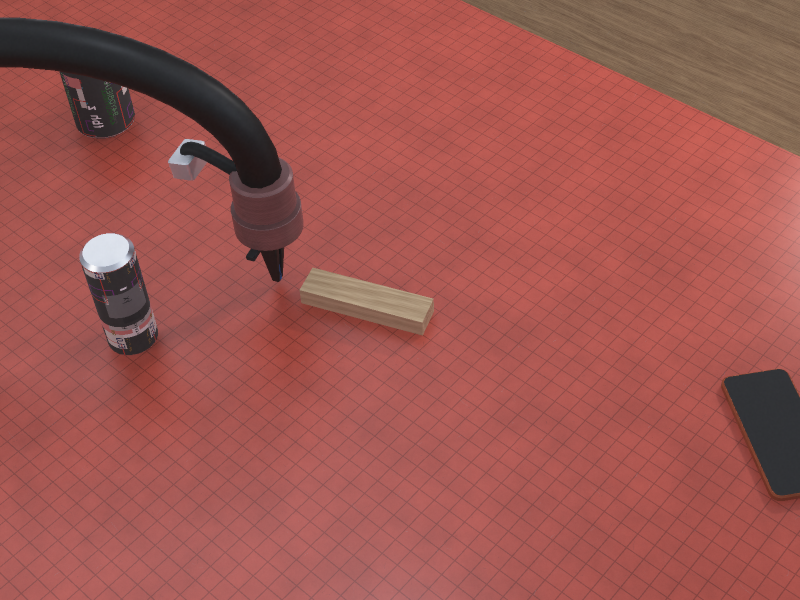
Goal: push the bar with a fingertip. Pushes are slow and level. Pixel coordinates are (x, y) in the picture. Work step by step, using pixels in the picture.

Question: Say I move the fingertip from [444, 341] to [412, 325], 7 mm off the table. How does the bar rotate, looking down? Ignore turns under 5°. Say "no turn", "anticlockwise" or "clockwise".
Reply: Center of mass: [366, 300]
Looking along the push, its line passes 1 mm right of the center of mass.
That leaves almost no lever to turn it.
Answer: no turn
